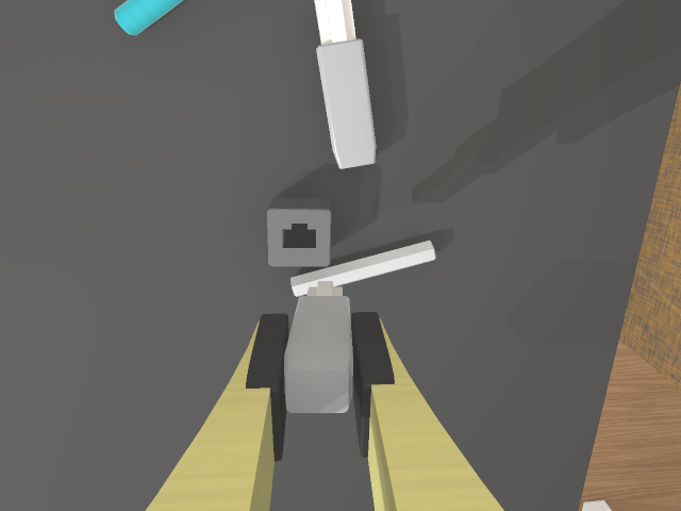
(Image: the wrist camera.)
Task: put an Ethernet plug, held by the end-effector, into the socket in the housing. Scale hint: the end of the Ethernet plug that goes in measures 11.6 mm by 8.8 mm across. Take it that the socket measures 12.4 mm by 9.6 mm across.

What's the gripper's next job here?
Tilt the Ethernet plug's rear end 3.7° to the right and 5.8° further from the camera, pivoting on its tip. Move the Ethernet plug 9.3 mm to the left and 15.0 mm nearer to the camera. Then push it straight in.
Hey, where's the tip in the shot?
(325, 295)
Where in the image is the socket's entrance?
(299, 238)
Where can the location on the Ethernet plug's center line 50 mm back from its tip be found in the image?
(318, 375)
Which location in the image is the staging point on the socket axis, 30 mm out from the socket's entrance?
(296, 271)
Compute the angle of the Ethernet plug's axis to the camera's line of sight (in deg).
21.1°
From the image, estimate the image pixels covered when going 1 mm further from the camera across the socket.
2.6
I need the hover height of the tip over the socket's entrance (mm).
17.1 mm
